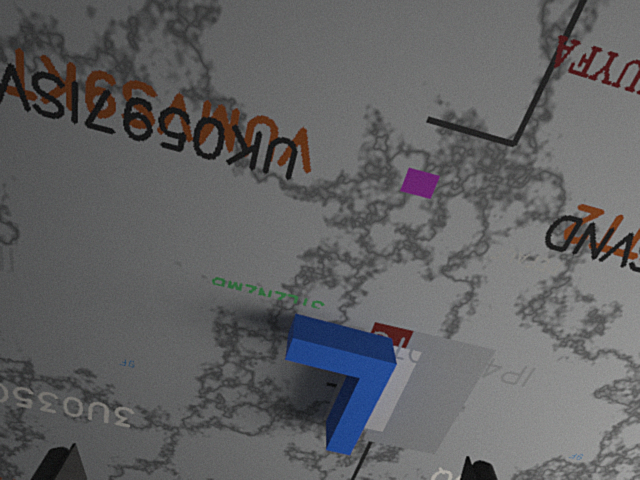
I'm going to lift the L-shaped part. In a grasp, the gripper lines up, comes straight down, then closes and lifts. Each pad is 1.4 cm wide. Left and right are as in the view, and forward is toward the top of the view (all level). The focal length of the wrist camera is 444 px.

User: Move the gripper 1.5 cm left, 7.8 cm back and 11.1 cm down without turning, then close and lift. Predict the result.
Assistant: A finger hits the L-shaped part on the way in.

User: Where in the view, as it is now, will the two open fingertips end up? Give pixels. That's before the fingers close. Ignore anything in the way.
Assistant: (187, 373) and (359, 379)

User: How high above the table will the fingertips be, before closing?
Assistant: 1.1 cm
